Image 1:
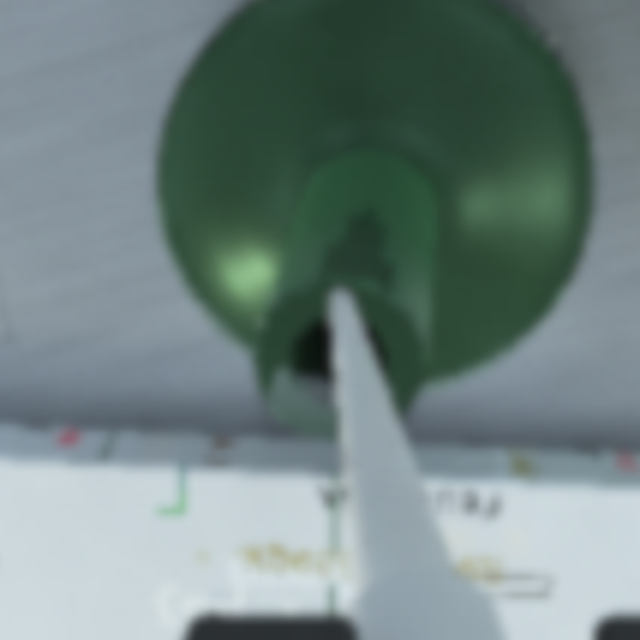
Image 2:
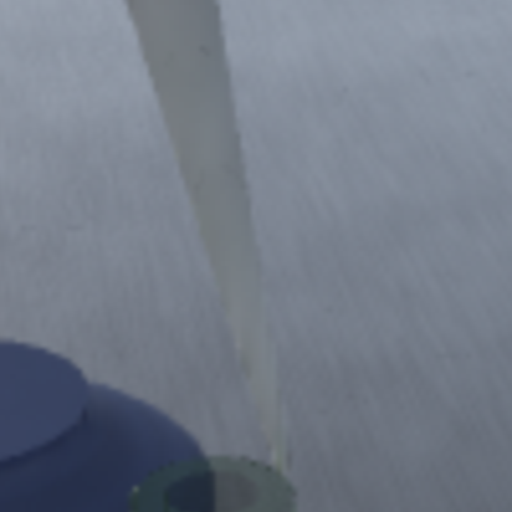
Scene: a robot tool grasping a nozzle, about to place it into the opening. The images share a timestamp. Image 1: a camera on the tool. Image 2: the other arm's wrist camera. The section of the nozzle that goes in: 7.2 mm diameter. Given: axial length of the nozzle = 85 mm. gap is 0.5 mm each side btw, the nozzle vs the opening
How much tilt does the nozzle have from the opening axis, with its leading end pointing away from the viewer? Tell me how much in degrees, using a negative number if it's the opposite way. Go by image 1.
-6.2

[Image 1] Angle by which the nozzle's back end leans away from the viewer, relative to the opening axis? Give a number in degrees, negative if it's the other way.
6.2

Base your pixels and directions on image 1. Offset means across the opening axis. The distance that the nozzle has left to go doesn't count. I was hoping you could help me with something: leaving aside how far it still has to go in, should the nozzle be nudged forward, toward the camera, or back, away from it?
back

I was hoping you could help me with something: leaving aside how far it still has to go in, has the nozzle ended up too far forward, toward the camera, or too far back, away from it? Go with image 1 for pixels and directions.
forward

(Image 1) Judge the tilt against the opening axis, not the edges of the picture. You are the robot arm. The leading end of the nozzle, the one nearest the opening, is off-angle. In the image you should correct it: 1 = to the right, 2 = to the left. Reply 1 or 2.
1

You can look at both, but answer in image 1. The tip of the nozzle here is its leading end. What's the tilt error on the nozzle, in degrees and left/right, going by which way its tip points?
10.5° left
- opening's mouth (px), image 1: [338, 362]
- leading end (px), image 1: [340, 297]
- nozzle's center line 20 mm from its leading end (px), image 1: [366, 413]
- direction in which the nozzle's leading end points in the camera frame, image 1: [-0.16, -0.42, 0.89]
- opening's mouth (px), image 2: [212, 493]
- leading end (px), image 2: [284, 468]
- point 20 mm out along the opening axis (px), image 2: [202, 283]
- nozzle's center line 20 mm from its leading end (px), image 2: [238, 274]
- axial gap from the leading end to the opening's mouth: 3.0 mm
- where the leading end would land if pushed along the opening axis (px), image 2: [285, 498]
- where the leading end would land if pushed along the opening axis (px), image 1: [342, 286]
